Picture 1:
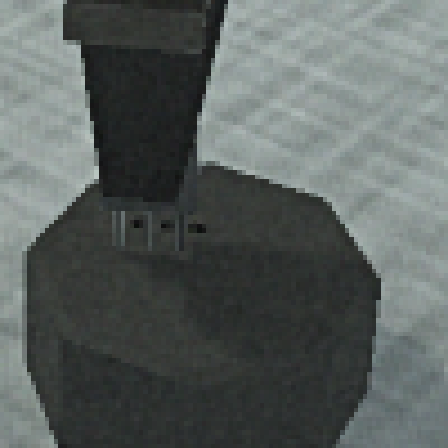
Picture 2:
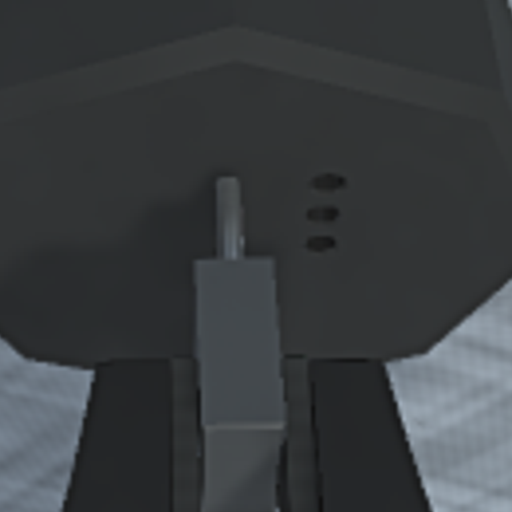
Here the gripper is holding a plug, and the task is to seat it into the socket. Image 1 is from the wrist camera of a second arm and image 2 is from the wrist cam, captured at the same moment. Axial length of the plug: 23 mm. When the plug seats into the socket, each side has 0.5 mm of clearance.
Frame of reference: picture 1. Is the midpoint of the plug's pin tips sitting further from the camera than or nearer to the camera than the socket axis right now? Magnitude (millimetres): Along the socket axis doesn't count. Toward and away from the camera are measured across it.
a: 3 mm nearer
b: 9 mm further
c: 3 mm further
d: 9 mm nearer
d
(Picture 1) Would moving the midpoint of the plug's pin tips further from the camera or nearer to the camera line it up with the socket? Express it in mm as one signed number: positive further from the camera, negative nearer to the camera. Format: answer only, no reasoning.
9
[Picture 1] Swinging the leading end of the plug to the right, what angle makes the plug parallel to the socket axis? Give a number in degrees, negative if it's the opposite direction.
-2
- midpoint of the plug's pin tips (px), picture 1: (149, 246)
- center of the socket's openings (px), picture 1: (169, 225)
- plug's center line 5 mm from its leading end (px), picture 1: (149, 222)
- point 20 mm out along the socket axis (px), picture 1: (174, 131)
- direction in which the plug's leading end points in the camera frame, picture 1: [0.00, 0.89, 0.45]
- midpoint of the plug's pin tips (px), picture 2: (226, 217)
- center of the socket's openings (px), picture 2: (323, 216)
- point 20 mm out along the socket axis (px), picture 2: (342, 432)
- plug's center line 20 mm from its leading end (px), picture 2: (238, 434)
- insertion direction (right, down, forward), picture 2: [0.00, -0.76, 0.65]
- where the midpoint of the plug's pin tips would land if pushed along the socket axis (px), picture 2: (225, 200)
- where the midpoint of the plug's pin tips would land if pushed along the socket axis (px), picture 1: (149, 254)
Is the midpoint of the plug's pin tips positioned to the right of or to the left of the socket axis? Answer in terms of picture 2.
left
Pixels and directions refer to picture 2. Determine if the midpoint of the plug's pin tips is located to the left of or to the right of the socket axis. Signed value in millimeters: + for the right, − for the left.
-8
